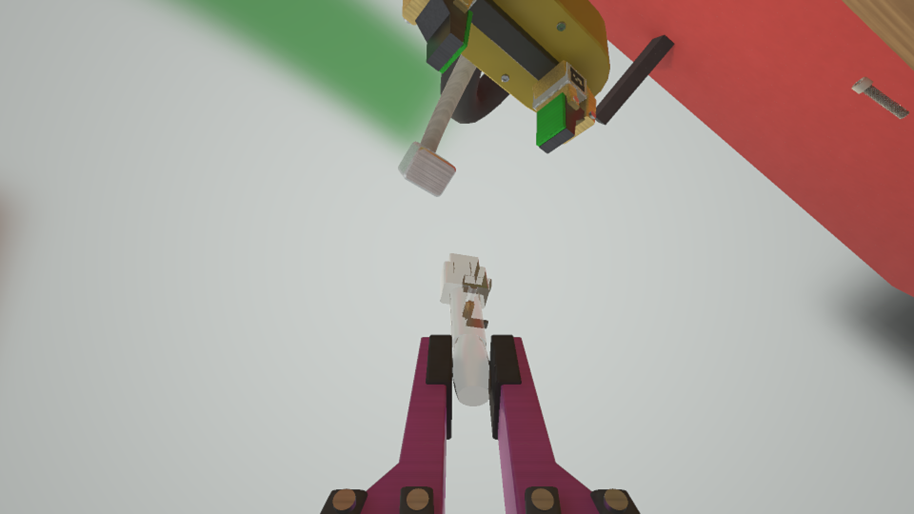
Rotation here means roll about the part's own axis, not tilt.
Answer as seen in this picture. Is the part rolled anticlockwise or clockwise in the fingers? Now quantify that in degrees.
clockwise, 11 deg

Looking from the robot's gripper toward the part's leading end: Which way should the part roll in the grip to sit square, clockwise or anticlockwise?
anticlockwise
